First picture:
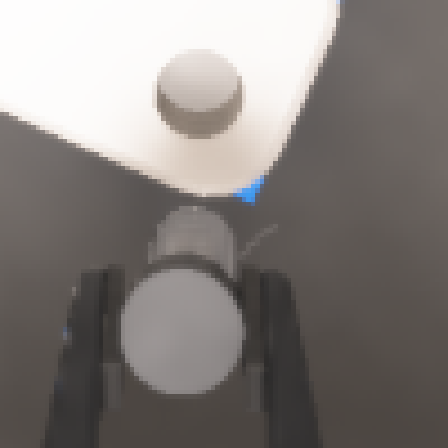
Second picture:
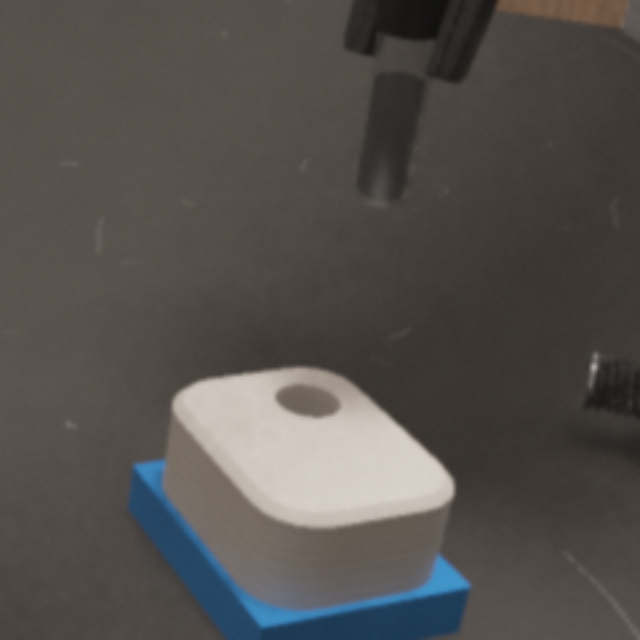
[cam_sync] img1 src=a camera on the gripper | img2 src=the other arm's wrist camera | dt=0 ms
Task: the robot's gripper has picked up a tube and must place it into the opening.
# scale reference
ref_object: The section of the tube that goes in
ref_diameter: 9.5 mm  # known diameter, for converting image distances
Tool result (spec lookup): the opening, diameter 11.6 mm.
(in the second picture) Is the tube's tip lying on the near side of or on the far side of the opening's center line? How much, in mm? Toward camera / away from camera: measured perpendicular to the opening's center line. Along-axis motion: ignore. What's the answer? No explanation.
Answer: far side, 7.5 mm
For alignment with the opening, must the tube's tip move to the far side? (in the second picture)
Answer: no
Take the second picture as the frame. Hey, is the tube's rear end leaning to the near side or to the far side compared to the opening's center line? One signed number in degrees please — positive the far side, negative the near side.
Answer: -5
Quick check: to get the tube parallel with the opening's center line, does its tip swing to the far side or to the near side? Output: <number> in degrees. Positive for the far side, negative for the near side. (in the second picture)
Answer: -5
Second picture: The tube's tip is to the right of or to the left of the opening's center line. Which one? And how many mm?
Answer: right, 5.4 mm
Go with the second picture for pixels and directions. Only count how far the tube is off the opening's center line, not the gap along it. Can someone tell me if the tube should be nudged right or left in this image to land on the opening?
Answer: It should be nudged left.
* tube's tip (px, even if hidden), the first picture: (194, 249)
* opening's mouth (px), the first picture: (199, 93)
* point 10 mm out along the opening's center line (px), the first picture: (199, 111)
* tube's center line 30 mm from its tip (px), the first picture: (184, 314)
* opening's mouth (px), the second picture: (307, 401)
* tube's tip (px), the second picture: (379, 195)
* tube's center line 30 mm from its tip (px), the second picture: (410, 25)
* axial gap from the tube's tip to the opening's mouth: 37.0 mm
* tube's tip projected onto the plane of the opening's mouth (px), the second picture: (342, 386)
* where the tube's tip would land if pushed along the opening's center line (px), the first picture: (192, 166)
